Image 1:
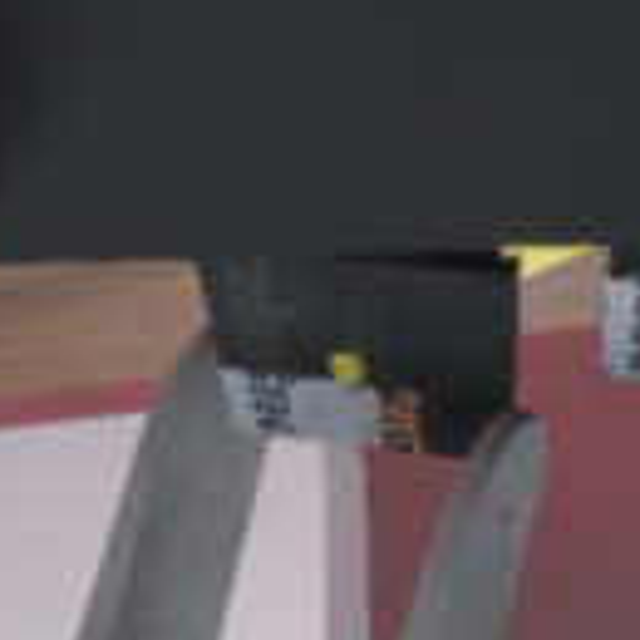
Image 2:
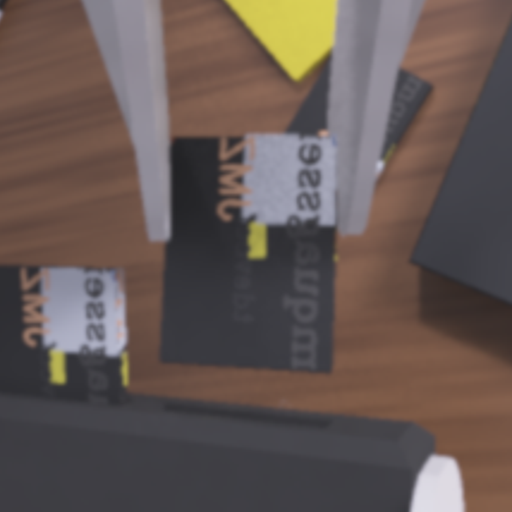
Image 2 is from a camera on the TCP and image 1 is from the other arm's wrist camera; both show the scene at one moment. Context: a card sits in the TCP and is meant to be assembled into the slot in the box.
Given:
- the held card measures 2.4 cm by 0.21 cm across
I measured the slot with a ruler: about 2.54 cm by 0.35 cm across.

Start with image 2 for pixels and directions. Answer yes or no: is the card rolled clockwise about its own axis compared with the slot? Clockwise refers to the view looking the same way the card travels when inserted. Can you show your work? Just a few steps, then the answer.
Across its leading end, its midline runs from (161, 362) to (331, 373)
Matched to the slot, that would run from (166, 361) to (328, 374)
So it's rolled about 9° counterclockwise
Answer: no

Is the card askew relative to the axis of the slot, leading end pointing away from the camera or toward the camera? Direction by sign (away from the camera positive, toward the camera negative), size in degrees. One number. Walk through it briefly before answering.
If it were straight, the card would be seen about 76° from end-on
It's seen about 85° from end-on
Its tail end leans 85 - 76 = 9° away from the camera, so its leading end points toward the camera
Answer: -9

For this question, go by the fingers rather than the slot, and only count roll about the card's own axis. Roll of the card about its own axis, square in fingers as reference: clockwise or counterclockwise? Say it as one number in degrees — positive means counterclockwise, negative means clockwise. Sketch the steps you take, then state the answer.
Across its leading end, its midline runs from (161, 362) to (331, 373)
Square in the fingers, that would run from (156, 364) to (332, 371)
So it's rolled about 16° clockwise
Answer: -16

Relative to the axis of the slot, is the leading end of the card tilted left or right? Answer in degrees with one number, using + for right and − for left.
-4

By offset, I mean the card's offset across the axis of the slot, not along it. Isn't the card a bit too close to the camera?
No

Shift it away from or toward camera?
Toward
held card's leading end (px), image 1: (355, 247)
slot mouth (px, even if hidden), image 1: (351, 212)
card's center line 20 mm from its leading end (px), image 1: (368, 374)
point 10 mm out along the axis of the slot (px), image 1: (358, 303)
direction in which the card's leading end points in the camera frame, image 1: [0.01, -0.58, -0.81]
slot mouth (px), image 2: (239, 414)
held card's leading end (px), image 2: (244, 367)
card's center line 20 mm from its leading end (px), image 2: (249, 221)
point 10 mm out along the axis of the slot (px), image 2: (237, 341)
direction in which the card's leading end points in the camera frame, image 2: [-0.04, 0.99, -0.11]
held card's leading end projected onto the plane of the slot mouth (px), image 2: (245, 411)
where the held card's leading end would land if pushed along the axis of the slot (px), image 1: (351, 192)

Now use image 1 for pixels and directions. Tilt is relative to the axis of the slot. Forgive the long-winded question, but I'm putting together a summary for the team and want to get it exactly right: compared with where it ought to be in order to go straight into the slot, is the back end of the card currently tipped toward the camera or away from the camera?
Away

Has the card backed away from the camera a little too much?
Yes

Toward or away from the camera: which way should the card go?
Toward the camera
